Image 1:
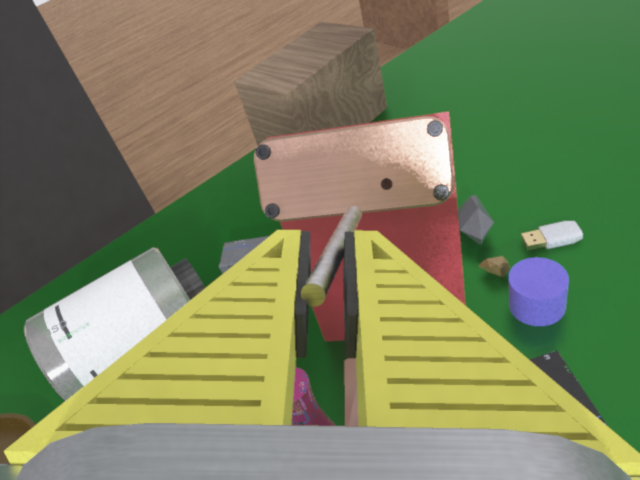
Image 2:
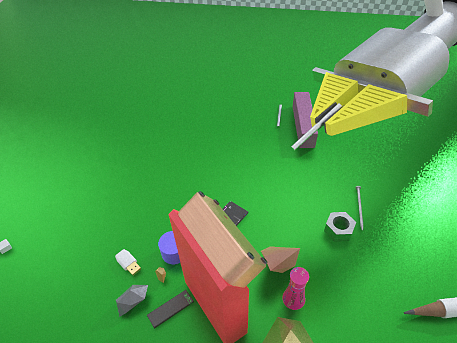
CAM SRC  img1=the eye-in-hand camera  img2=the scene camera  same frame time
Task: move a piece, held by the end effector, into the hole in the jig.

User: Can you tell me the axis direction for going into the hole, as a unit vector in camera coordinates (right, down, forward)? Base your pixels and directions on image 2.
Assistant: [-0.69, 0.72, 0.11]

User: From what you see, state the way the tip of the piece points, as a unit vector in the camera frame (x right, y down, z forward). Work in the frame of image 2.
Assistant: [-0.74, 0.68, 0.02]

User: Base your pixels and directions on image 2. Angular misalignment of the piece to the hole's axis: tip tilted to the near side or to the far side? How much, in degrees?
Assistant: Near side, 6 degrees

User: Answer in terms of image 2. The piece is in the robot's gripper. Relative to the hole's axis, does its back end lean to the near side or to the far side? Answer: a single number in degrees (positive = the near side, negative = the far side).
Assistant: -6

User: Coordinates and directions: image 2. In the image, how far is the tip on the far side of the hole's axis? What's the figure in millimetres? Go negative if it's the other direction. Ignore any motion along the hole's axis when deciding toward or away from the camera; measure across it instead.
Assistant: -1.3

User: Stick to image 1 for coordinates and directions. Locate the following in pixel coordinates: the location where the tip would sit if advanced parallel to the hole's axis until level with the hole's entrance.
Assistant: (384, 182)

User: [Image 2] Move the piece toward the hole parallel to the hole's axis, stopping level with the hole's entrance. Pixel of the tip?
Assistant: (225, 217)

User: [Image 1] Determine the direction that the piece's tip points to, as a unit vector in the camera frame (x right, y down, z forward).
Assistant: [0.19, -0.32, 0.93]

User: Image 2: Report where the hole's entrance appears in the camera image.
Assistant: (225, 217)

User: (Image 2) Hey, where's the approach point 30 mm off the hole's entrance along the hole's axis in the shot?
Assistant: (249, 193)

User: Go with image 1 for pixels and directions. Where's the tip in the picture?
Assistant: (353, 213)

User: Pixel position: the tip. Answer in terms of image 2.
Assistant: (293, 148)

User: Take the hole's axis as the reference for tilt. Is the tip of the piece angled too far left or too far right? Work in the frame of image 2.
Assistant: Too far left

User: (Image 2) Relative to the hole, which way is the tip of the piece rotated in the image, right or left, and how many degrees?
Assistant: Left, 3 degrees

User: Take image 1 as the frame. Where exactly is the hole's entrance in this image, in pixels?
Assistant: (386, 184)
